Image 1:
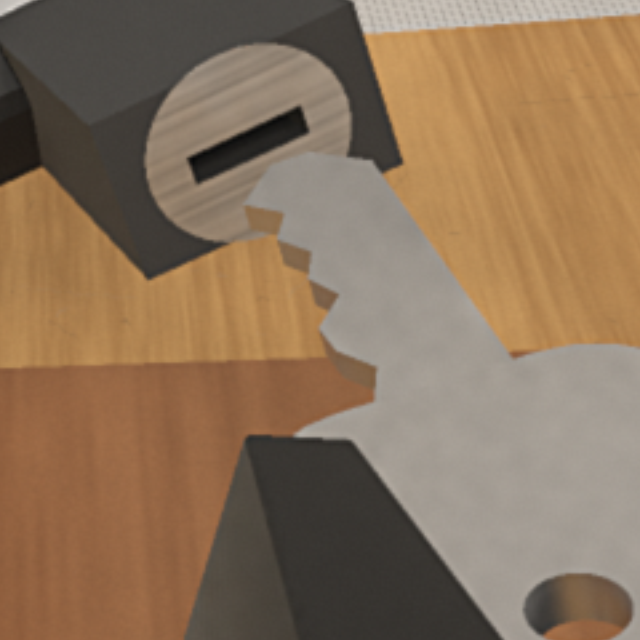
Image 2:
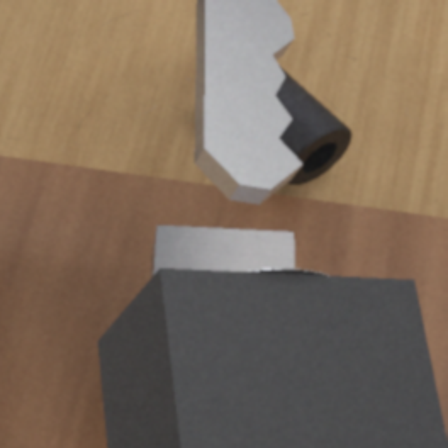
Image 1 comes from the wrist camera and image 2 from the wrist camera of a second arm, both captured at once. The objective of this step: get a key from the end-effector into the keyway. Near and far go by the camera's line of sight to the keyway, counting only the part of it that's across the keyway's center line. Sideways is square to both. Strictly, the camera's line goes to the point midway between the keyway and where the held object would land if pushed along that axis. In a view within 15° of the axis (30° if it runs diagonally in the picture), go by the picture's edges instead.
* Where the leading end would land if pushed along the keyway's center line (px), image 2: [265, 300]
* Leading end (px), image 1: [293, 171]
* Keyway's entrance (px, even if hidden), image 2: [245, 312]
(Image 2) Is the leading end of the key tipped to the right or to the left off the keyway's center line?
Left
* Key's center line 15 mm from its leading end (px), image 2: [247, 50]
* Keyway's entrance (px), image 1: [248, 145]
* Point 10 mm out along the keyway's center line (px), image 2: [228, 197]
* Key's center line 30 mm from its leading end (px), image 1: [493, 490]
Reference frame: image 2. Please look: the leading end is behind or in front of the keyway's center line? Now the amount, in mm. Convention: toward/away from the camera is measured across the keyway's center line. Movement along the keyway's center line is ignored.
In front, 1.4 mm
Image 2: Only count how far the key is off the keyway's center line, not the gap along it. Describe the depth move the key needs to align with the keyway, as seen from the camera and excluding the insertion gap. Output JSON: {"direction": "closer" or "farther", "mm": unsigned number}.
{"direction": "farther", "mm": 1.4}
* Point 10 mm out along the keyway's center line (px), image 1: [318, 199]
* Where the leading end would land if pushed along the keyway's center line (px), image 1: [231, 123]
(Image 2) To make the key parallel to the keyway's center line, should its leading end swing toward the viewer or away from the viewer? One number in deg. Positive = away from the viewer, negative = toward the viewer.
+10
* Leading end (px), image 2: [249, 194]
